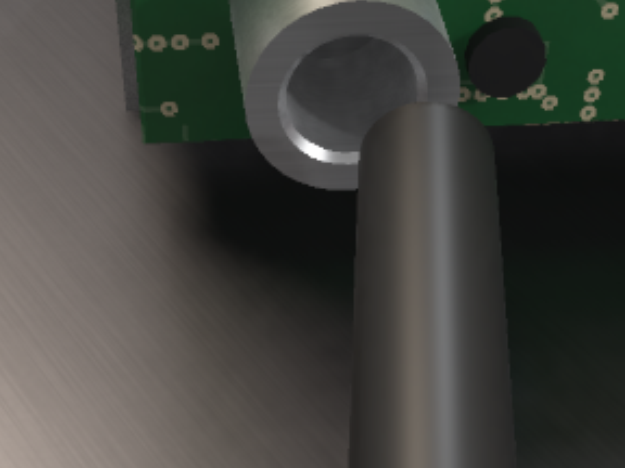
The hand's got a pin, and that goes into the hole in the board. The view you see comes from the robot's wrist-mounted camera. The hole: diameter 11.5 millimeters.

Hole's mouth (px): (353, 101)
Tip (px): (426, 159)
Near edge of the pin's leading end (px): (412, 102)
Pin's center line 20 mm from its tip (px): (429, 326)
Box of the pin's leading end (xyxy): [359, 101, 494, 213]
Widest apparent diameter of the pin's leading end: 136 px
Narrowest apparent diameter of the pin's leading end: 111 px
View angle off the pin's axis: 36°
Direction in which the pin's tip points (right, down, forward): [0.04, -0.78, 0.63]
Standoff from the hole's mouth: 7.7 mm
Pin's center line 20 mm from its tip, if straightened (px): (473, 323)
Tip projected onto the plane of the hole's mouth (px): (411, 106)
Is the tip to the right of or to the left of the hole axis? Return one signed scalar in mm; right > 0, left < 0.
4.7
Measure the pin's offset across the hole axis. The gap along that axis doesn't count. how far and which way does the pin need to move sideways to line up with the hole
4.7 mm left
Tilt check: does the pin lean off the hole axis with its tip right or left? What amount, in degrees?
9° right
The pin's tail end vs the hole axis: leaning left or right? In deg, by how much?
9° left
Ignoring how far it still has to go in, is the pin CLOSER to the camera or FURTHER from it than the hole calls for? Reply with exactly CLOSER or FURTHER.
FURTHER
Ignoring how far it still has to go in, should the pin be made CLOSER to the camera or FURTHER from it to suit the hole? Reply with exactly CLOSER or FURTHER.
CLOSER
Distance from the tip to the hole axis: 5.2 mm
